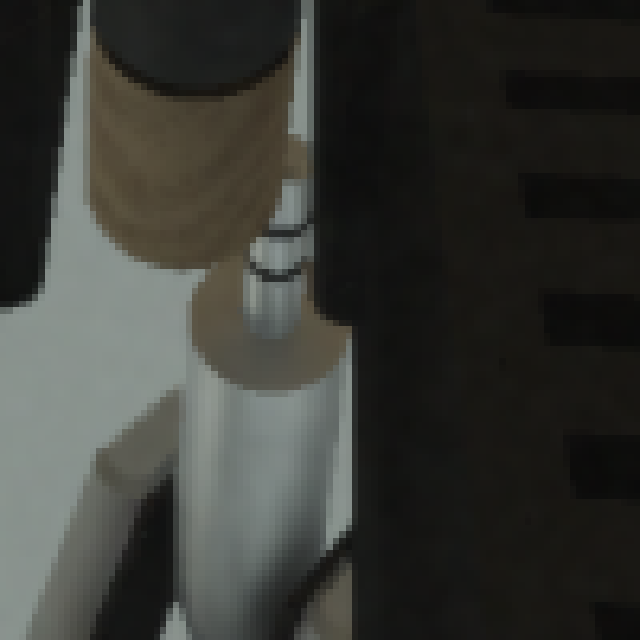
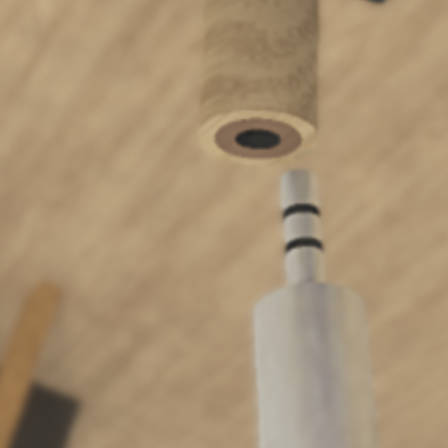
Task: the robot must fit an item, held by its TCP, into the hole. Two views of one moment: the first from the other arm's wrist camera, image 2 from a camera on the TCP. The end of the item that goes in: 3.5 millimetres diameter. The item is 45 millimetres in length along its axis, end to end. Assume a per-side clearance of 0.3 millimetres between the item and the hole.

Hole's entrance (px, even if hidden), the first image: (184, 176)
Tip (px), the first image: (286, 150)
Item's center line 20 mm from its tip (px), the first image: (263, 385)
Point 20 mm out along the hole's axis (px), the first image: (170, 367)
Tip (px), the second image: (298, 174)
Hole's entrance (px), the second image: (258, 139)
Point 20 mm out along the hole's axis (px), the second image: (252, 353)
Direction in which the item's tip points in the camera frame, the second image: [-0.08, -0.81, 0.58]
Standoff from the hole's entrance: 1.0 mm
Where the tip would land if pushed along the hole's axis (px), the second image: (298, 164)
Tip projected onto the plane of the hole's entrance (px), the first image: (287, 140)
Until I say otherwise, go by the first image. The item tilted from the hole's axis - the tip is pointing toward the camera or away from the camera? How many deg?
8° away
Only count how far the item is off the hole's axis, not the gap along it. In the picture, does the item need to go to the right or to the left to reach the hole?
It needs to go to the left.
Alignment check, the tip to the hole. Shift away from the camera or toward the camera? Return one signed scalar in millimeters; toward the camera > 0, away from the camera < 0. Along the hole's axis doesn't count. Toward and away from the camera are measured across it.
2.8
